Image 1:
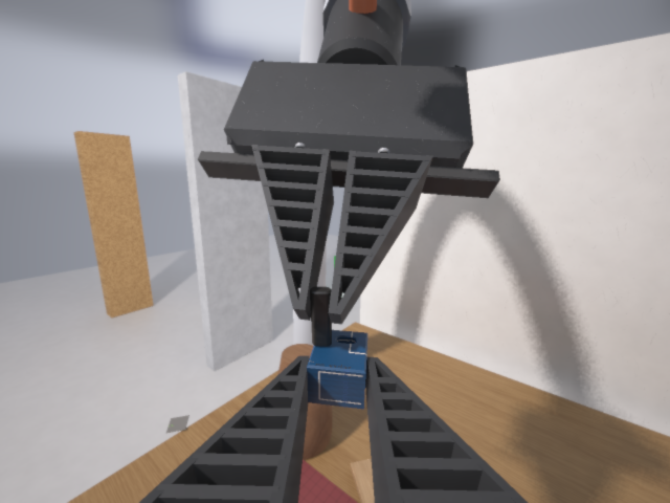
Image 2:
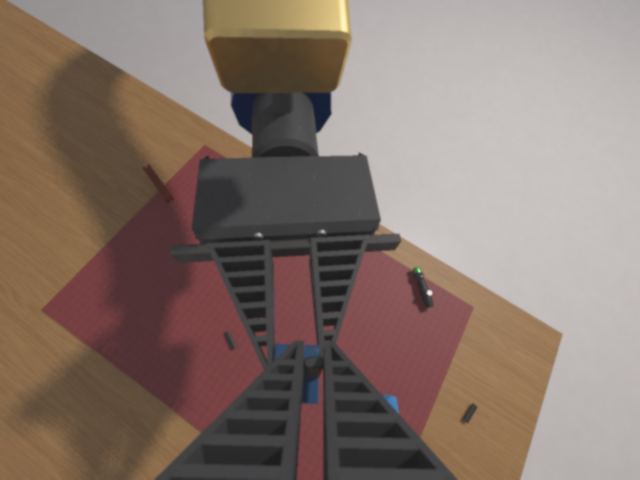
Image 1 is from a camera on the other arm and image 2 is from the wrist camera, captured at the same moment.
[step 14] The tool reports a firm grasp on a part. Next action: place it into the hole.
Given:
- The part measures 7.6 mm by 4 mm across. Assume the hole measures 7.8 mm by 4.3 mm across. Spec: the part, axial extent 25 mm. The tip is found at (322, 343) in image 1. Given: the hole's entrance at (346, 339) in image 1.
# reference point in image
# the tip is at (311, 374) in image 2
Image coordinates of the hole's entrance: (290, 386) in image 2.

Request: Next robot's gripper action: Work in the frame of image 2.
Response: Tilt the part's back end 9° down in the image, pivoting on its tip. Twist it 4° clockwise, as seen from its back end. Move the part 9.0 mm left and 4.6 mm down in the image. Then slide it straight in.

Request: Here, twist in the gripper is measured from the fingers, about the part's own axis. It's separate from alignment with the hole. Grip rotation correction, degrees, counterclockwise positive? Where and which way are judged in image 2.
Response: -5°

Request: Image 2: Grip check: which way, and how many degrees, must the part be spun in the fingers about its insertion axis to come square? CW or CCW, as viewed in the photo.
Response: CW 5°
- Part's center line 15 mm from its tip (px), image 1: (321, 312)
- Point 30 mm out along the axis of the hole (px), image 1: (348, 268)
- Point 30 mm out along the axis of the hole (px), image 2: (288, 389)
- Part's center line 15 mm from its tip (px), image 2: (313, 367)
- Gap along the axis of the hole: 0.7 mm
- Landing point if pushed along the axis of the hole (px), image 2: (311, 374)
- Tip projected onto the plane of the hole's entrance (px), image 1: (322, 344)

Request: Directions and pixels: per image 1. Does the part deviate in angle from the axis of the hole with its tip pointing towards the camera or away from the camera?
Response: Away

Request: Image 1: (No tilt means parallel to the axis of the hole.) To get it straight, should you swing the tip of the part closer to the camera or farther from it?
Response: closer
